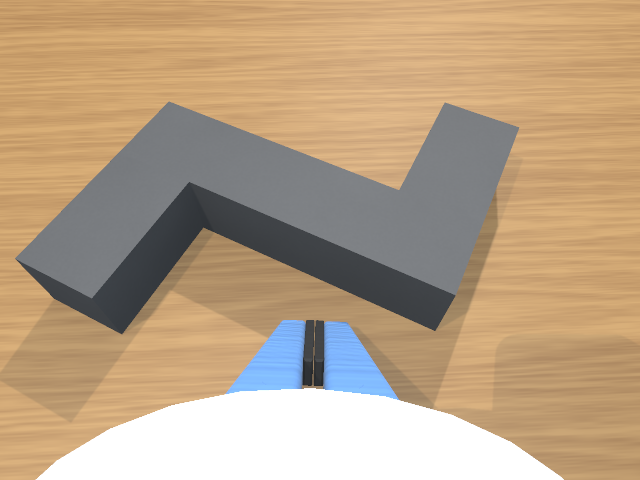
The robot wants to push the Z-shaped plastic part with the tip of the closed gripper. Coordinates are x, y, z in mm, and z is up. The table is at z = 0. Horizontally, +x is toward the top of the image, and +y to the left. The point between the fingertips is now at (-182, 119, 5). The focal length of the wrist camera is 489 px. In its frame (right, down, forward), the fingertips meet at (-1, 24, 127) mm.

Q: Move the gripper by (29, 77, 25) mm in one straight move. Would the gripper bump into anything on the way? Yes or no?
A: Yes
